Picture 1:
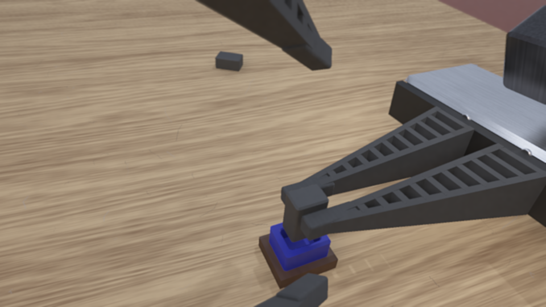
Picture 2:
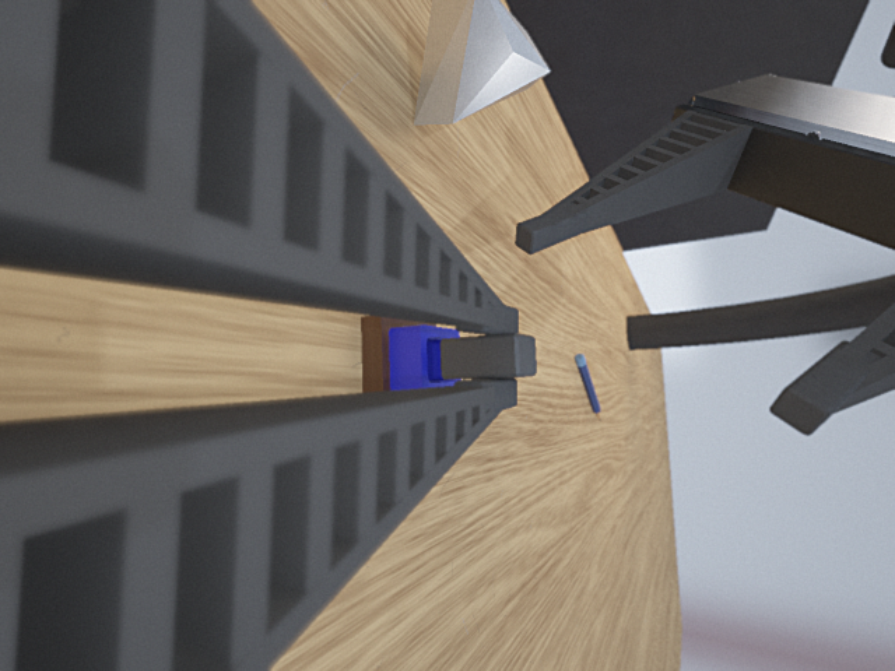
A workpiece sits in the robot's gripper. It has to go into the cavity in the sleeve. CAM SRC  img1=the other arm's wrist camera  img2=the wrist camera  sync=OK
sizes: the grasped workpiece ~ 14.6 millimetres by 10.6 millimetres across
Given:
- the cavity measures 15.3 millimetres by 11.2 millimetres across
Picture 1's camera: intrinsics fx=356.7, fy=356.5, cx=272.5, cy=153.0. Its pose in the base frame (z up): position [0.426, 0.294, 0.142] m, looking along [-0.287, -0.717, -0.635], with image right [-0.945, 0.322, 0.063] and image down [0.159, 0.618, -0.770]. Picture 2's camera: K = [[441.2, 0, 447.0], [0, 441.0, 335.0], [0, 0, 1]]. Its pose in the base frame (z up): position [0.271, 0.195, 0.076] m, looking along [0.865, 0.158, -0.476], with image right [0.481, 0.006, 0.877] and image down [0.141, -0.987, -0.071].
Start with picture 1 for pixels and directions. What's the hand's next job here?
It's lined up and straight, so push it straight in.
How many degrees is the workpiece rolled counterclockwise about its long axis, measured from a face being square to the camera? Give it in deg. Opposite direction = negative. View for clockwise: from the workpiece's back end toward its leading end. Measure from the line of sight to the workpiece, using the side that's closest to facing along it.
+36
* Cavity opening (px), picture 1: [300, 234]
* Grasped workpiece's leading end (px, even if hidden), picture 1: [301, 229]
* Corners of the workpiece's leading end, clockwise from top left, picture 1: [283, 226], [309, 217], [319, 233], [292, 242]
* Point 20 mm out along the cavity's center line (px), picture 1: [305, 203]
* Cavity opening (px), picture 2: [442, 359]
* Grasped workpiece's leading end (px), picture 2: [452, 359]
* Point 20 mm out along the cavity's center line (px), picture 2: [511, 356]
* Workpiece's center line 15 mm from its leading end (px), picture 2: [504, 356]
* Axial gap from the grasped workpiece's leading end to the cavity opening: 3.2 mm
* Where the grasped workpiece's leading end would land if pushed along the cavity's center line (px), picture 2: [442, 359]
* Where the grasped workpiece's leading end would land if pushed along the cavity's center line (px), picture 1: [300, 234]
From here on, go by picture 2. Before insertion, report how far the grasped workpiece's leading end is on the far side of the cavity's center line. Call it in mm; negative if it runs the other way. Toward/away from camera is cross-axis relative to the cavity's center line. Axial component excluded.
-0.3
